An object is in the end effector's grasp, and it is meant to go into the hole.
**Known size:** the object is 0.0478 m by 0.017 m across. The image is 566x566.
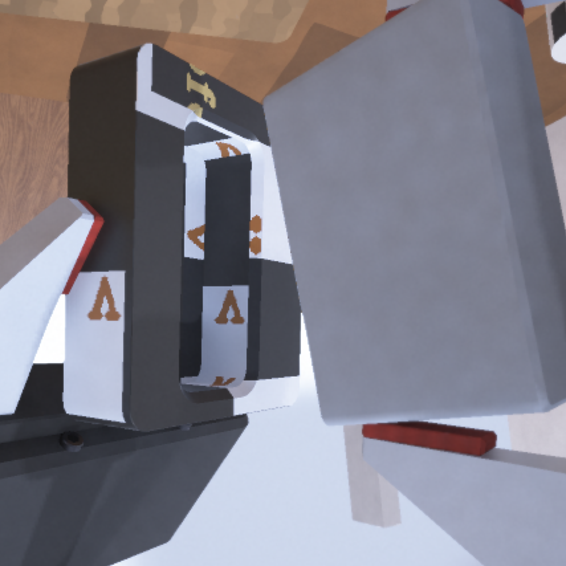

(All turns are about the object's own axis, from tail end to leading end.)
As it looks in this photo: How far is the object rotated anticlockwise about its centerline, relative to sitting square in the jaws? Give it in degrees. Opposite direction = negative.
+7.1

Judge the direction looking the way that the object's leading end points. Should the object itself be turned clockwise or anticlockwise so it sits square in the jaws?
clockwise

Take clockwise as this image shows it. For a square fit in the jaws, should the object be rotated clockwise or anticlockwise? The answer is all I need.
clockwise
